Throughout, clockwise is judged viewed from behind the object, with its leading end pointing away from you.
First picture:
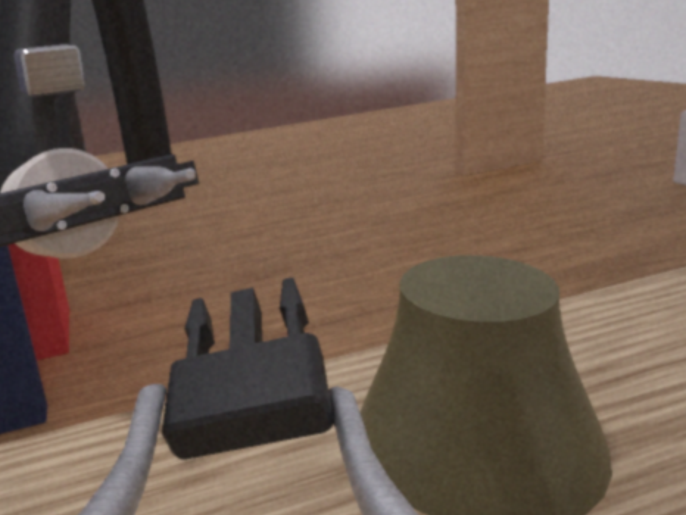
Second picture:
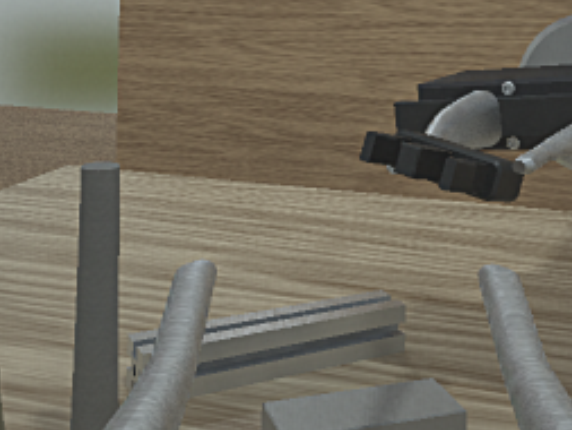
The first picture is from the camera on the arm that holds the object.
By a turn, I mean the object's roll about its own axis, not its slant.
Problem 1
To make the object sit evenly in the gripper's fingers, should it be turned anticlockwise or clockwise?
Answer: clockwise
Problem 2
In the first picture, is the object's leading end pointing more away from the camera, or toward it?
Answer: away
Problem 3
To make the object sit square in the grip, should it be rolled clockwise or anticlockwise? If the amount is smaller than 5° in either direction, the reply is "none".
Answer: clockwise
